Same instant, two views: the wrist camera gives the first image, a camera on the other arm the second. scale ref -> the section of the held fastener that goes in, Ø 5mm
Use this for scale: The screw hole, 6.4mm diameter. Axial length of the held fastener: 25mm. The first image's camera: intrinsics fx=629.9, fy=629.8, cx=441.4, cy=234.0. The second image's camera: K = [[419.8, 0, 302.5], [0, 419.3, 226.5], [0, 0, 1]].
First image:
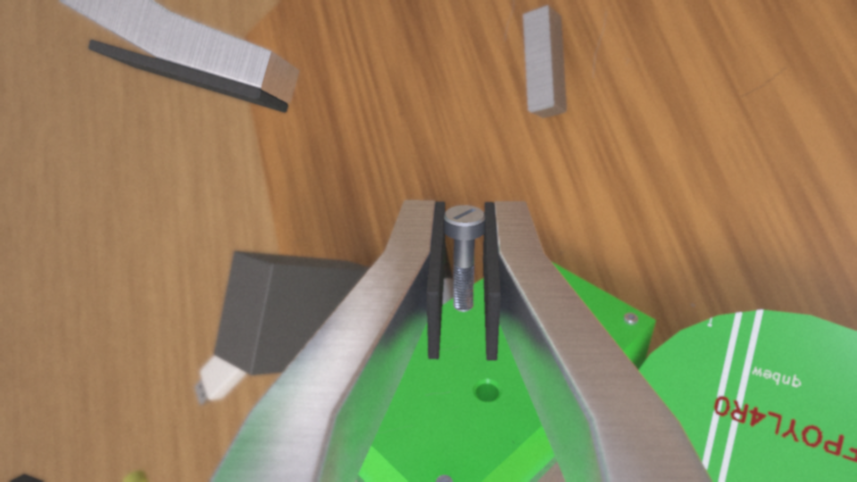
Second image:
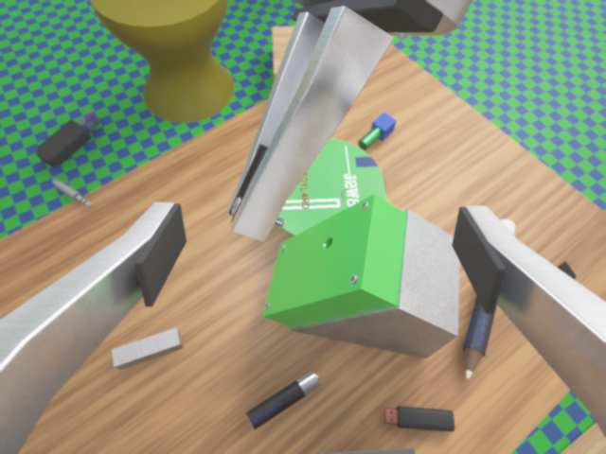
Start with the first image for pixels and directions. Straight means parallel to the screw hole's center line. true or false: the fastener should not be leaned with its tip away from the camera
false

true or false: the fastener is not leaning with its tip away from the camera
true

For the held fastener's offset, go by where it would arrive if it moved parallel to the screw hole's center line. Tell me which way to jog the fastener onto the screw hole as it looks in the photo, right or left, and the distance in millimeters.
Right, 7 millimeters
